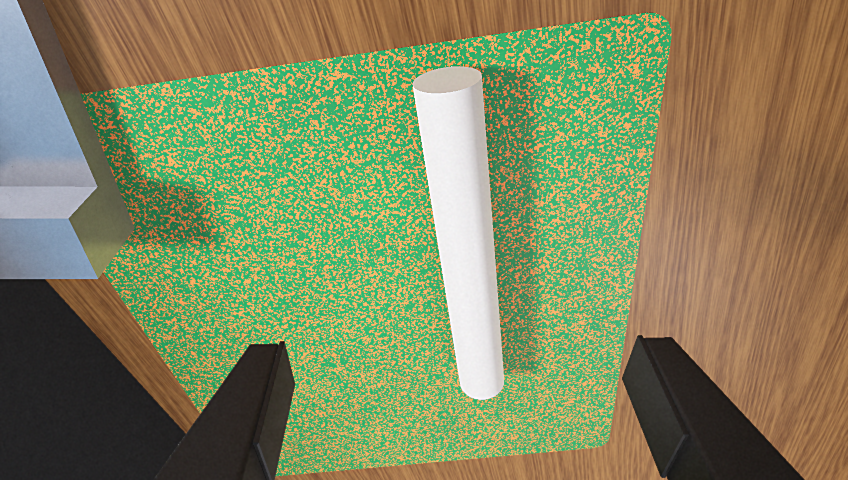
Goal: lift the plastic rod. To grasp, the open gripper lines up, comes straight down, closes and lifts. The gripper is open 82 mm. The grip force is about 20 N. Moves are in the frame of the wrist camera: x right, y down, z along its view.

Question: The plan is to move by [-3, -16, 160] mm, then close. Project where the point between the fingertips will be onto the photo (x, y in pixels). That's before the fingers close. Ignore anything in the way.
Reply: [435, 262]

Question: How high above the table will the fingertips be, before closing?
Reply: 13 mm

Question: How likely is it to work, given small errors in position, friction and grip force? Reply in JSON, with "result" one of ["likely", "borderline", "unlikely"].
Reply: {"result": "likely"}

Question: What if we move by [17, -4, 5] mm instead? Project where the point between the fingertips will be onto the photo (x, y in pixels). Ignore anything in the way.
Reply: [524, 337]

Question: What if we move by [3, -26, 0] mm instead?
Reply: [472, 254]

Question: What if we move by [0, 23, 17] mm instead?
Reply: [456, 428]
